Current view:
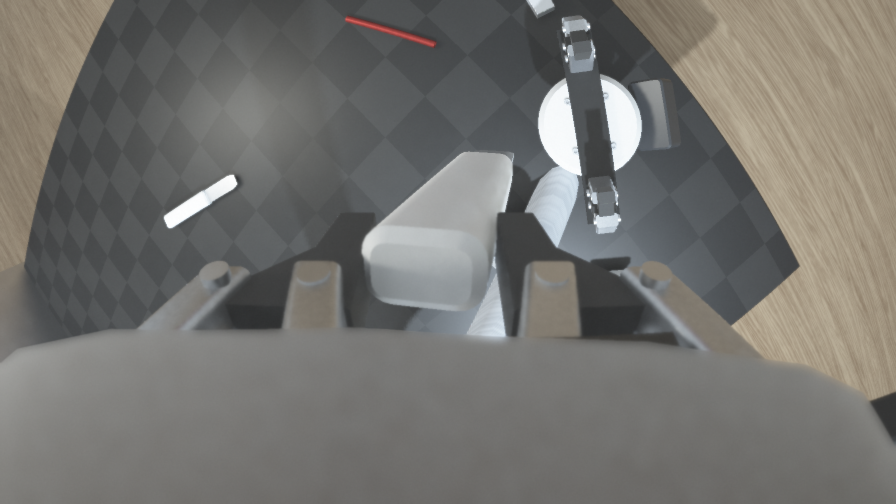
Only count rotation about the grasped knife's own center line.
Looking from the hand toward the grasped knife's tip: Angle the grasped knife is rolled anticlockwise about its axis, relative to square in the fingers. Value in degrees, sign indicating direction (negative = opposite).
-1.4
